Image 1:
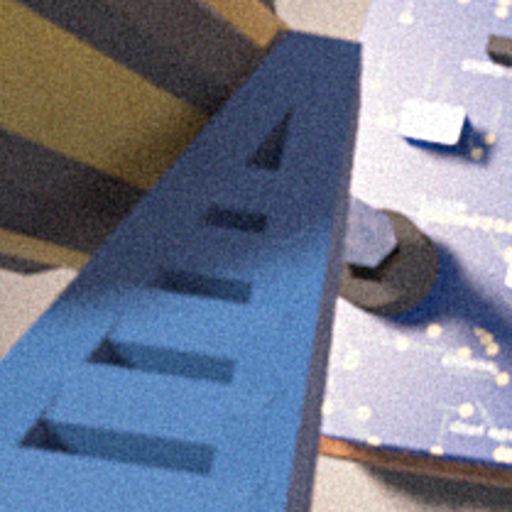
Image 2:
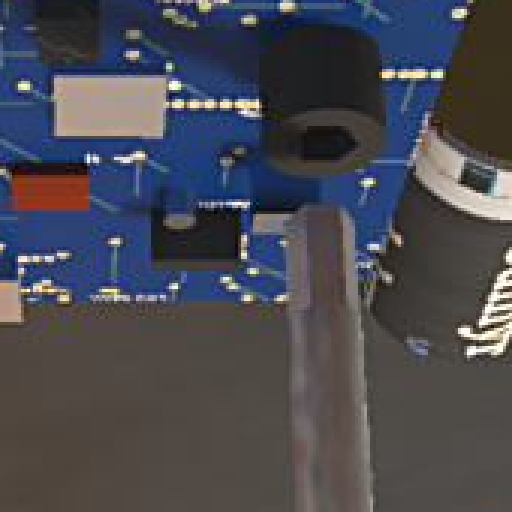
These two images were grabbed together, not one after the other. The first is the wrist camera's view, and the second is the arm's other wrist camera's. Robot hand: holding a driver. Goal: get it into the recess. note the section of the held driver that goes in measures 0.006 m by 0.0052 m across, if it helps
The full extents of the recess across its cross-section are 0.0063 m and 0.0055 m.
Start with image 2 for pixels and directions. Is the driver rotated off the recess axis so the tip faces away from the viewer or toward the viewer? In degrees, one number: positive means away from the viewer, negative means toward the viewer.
3.0
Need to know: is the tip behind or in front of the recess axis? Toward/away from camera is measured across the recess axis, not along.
behind
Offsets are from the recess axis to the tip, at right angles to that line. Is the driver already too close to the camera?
No
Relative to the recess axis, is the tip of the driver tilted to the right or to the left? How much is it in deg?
0.6° left
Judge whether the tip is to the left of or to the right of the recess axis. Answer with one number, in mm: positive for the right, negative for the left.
-1
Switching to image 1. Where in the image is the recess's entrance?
(373, 256)
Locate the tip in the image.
(368, 238)
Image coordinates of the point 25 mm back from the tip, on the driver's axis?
(303, 204)
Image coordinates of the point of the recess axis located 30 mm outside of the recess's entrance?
(304, 200)
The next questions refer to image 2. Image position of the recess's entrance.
(323, 144)
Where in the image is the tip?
(318, 218)
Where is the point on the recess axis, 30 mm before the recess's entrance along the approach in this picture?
(338, 472)
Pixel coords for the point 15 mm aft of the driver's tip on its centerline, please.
(327, 376)
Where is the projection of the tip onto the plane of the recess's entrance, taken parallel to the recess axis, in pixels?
(315, 149)
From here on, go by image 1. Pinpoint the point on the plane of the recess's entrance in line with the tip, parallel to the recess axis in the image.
(381, 249)
